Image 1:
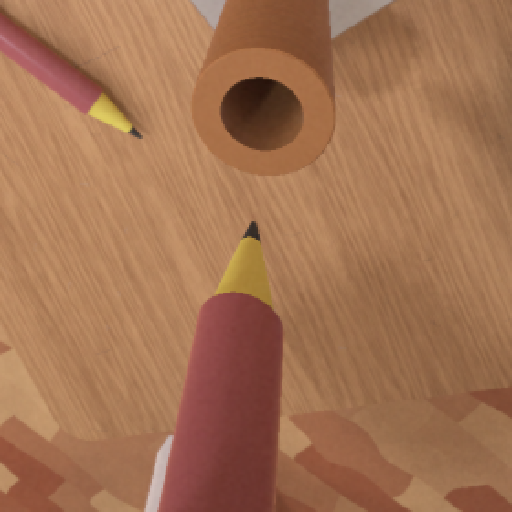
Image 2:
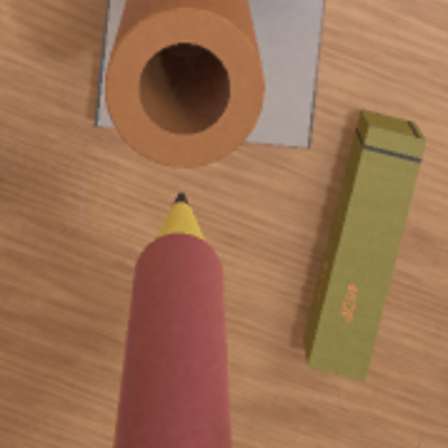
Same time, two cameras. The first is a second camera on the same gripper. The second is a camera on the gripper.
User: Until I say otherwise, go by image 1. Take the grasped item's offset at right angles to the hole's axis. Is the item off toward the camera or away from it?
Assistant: toward
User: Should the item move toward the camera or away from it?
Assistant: away
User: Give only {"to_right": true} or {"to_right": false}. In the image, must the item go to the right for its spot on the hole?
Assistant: {"to_right": false}
